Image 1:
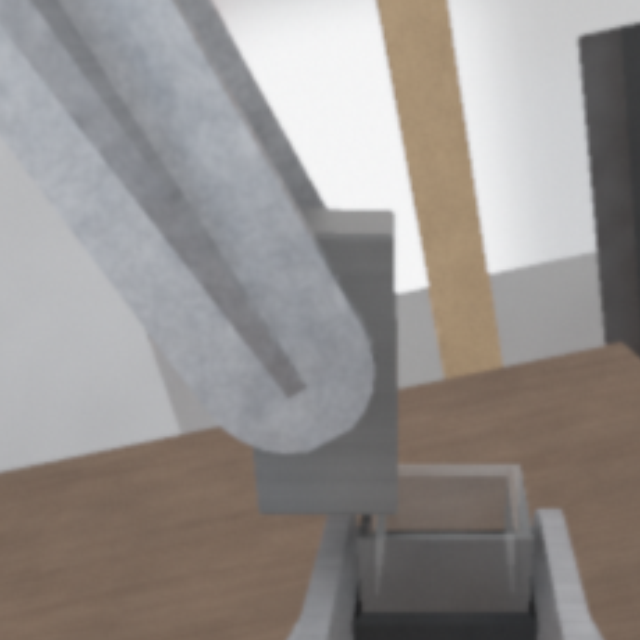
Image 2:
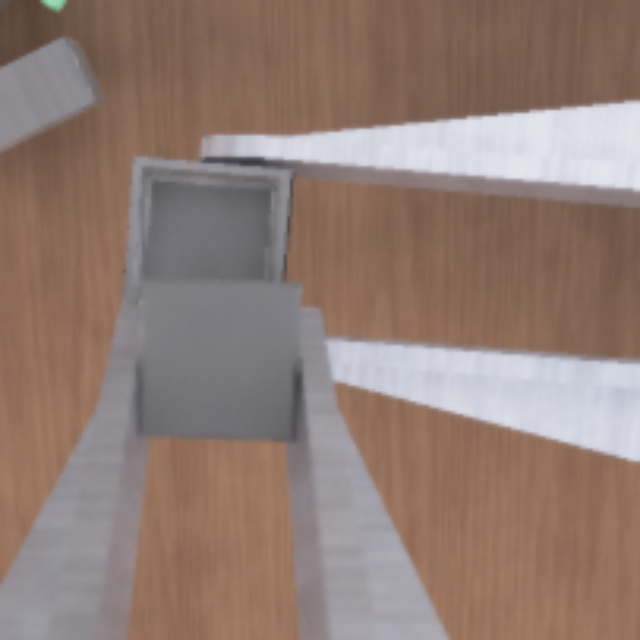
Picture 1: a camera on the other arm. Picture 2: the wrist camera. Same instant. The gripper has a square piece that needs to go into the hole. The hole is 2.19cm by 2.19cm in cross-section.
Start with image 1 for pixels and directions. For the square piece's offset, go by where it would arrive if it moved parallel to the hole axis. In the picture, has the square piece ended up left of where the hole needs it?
Yes

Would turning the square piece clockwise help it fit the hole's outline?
Yes.

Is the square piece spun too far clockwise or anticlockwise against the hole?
anticlockwise

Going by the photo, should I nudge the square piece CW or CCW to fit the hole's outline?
Nudge it 3° CW.

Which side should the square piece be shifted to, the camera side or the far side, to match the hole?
The far side, 3 mm.
